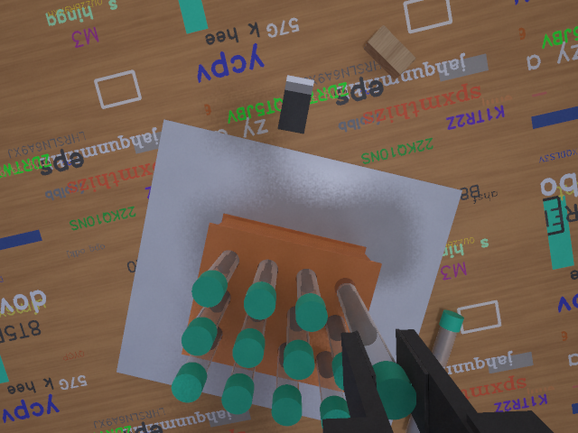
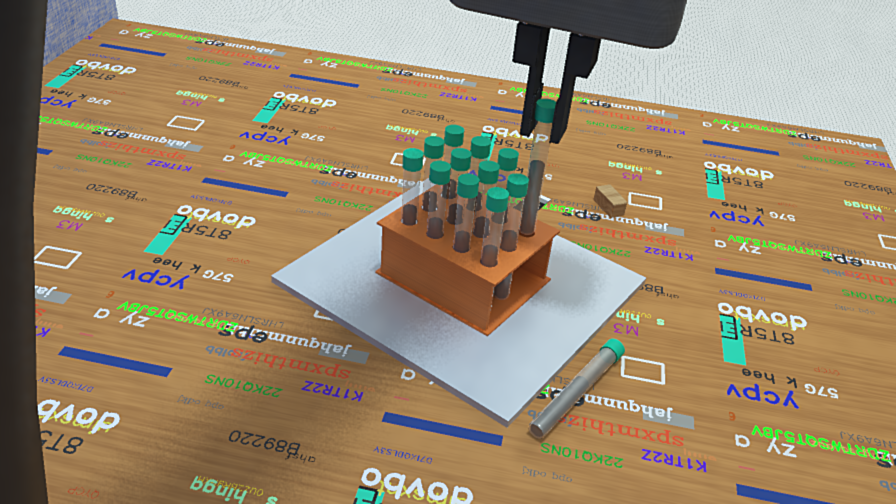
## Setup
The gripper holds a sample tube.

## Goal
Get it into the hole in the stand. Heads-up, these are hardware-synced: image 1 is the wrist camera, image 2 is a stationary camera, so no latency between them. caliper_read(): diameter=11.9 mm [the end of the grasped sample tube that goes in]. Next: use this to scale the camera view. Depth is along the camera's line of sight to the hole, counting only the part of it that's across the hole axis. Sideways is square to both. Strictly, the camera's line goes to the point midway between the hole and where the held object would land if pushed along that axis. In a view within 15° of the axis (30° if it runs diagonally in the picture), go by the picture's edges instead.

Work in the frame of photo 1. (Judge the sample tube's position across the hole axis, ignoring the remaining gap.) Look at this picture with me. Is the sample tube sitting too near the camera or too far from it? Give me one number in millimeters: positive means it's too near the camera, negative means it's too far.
-2 mm
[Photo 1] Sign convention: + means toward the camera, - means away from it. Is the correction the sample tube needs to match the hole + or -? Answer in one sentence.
The correction is +.
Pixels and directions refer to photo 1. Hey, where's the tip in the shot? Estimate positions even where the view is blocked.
(346, 292)
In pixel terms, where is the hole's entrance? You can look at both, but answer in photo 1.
(345, 288)
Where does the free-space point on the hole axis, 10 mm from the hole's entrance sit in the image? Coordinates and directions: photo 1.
(347, 293)
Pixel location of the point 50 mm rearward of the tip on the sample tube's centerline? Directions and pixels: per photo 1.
(362, 328)
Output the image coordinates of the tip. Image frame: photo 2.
(526, 230)
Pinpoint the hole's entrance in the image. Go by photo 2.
(526, 232)
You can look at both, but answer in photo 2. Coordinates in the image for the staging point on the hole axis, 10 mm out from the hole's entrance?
(528, 221)
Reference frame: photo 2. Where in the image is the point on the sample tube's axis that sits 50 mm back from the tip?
(536, 172)
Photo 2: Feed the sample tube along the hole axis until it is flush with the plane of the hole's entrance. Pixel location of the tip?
(526, 233)
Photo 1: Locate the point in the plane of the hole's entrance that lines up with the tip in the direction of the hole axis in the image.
(345, 290)
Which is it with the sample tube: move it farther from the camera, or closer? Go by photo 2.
Move it farther from the camera, 2 mm.
